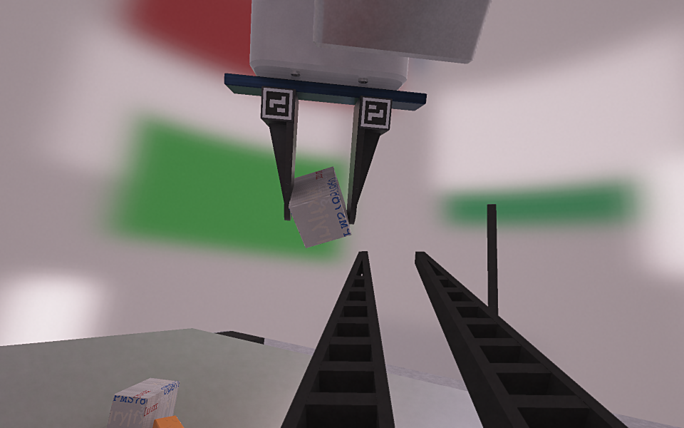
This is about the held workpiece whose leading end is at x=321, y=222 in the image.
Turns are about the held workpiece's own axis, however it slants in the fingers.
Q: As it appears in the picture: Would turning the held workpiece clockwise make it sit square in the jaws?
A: yes
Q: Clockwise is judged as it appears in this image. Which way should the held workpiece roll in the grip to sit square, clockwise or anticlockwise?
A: clockwise
